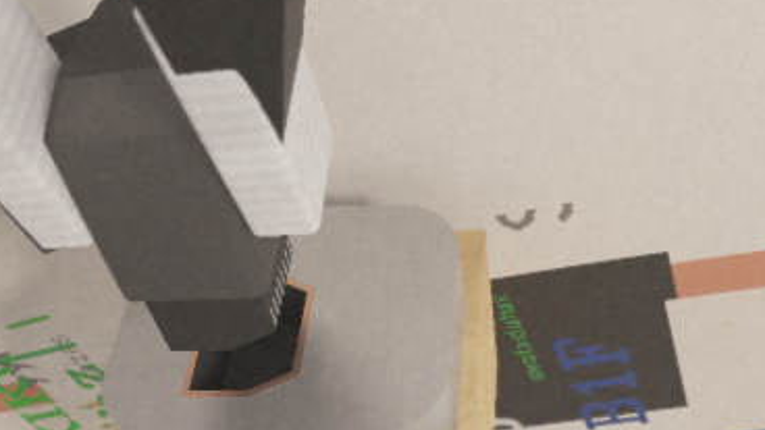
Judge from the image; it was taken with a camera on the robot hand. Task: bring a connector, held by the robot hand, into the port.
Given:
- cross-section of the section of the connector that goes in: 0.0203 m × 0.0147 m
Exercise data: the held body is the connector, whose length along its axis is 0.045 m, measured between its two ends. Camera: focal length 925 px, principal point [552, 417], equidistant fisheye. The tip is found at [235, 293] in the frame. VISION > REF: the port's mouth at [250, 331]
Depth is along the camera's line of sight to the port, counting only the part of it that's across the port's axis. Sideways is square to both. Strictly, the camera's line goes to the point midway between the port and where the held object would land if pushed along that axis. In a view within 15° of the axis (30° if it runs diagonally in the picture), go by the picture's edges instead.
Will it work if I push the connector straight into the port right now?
Yes. It's lined up and straight, so guide it straight in.
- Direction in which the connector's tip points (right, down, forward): [-0.01, 0.53, 0.85]
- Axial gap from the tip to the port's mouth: 9.1 mm
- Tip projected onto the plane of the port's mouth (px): [251, 332]
